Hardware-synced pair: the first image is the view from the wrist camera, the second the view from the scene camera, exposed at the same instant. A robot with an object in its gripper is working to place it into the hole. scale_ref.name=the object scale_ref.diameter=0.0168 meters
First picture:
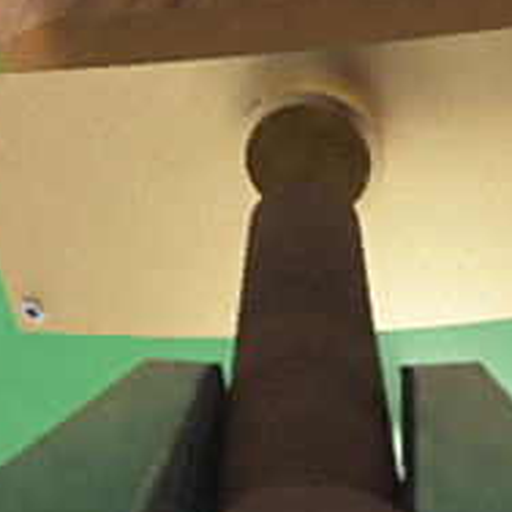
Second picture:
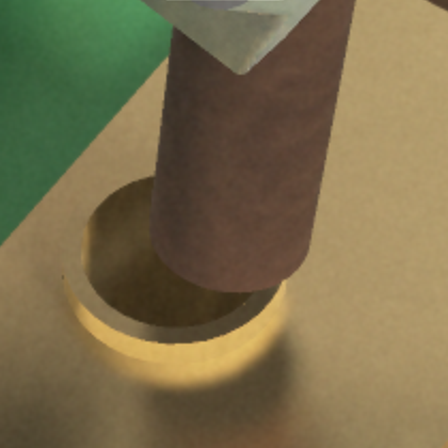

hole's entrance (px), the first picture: [307, 163]
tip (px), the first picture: [304, 230]
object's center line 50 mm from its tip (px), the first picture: [309, 463]
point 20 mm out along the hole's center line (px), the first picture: [286, 223]
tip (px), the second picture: [229, 231]
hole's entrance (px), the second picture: [174, 249]
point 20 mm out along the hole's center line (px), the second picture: [175, 134]
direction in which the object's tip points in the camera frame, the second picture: [-0.09, 0.63, 0.77]
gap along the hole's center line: 9.2 mm
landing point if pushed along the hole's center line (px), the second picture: [228, 281]
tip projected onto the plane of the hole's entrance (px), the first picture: [312, 203]

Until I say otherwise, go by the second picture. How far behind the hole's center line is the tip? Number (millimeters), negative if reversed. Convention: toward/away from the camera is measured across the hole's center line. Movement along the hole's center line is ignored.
-4.1

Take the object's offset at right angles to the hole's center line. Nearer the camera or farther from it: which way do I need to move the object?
Farther from it.

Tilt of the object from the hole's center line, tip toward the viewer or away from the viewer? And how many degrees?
toward, 7 degrees

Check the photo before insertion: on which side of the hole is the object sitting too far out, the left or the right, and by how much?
The right, 5.7 mm

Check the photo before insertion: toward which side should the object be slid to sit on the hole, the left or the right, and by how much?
The left, 5.7 mm

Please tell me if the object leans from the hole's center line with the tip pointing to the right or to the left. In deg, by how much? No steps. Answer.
left, 5 degrees

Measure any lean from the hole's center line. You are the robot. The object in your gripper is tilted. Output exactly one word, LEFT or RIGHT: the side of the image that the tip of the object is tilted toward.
LEFT
